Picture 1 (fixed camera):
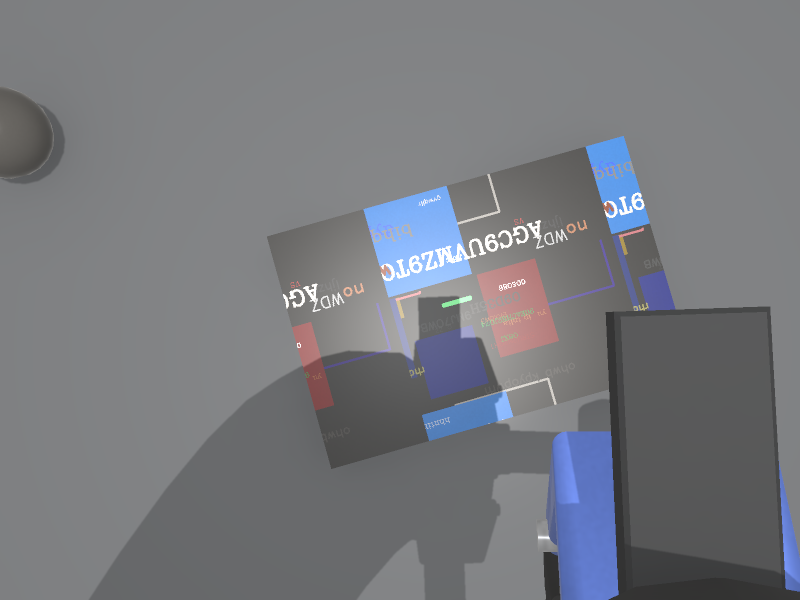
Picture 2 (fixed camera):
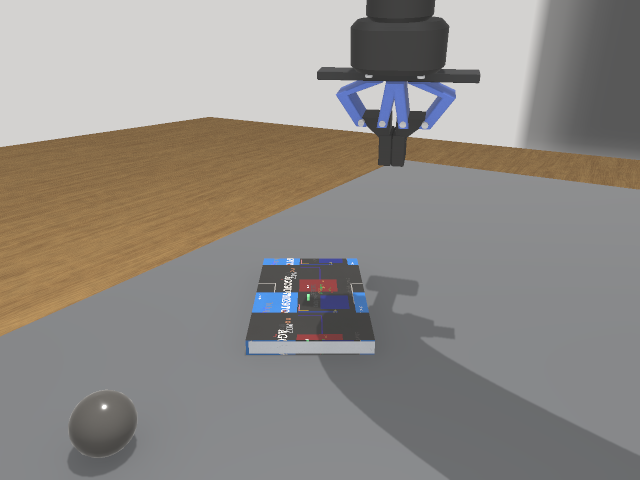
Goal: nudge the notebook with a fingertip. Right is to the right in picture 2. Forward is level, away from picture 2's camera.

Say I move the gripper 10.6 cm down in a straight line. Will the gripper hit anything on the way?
No.
